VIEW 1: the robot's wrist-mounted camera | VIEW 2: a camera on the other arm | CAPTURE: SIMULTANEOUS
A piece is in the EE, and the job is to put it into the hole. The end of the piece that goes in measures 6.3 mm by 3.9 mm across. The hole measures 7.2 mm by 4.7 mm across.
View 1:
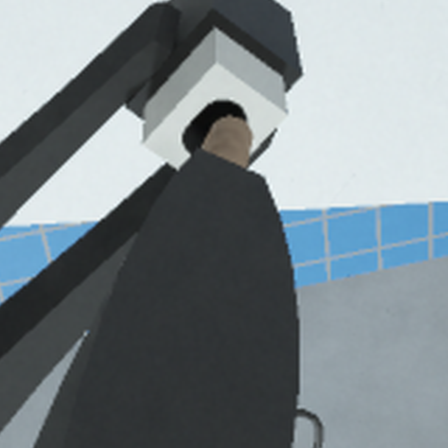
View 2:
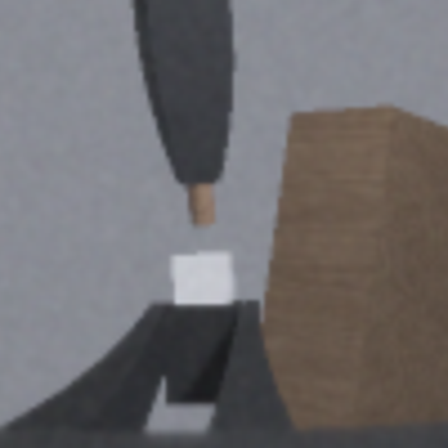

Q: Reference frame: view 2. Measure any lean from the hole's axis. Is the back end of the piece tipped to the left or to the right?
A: left
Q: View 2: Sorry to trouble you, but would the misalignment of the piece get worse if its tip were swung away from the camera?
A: Yes
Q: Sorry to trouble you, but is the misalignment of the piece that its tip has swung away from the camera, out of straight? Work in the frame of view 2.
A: Yes
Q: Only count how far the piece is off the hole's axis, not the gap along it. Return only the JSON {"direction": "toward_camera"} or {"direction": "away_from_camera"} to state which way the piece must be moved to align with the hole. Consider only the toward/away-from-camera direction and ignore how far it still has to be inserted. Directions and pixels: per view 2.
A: {"direction": "toward_camera"}
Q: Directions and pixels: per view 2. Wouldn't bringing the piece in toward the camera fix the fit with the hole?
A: Yes
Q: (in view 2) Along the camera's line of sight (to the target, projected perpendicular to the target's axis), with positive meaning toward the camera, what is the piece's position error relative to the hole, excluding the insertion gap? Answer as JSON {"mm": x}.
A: {"mm": -2}
